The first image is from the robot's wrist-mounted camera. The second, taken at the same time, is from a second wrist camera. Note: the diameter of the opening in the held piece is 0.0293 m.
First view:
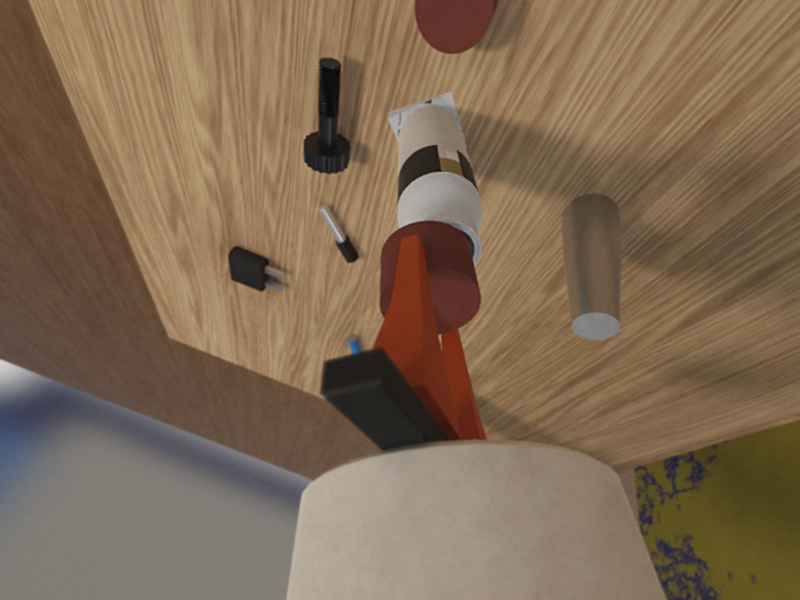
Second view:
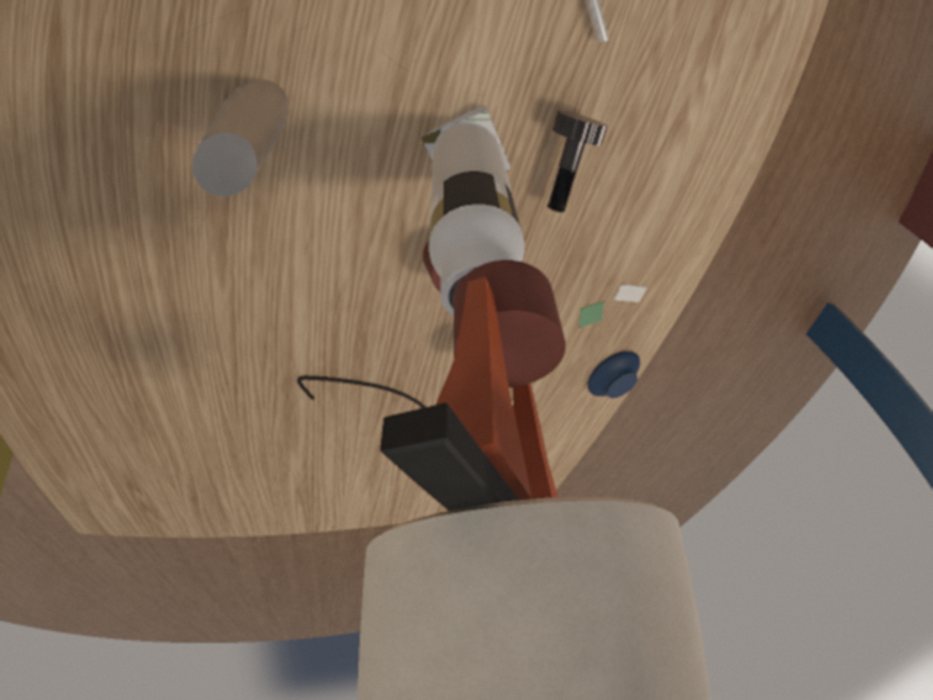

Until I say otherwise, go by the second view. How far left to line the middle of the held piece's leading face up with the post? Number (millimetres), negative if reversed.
7

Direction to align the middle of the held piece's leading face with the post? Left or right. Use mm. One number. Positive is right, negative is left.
-7

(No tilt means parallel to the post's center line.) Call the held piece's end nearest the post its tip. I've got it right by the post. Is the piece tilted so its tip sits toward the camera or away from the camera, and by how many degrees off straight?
Tip away from the camera, 4°

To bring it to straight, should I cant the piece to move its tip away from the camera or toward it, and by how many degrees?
Tip toward the camera, 4°
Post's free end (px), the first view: (444, 252)
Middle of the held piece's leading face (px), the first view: (425, 257)
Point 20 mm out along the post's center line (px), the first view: (448, 288)
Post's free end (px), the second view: (481, 296)
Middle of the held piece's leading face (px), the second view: (503, 299)
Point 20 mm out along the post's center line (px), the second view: (486, 342)
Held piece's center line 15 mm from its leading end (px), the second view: (507, 332)
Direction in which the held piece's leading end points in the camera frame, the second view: [-0.02, -0.73, 0.68]
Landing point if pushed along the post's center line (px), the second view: (502, 295)
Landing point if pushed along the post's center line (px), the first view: (425, 253)

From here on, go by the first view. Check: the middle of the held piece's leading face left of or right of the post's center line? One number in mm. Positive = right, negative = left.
-7

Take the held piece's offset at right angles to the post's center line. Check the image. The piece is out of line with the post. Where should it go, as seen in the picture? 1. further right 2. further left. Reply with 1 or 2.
1
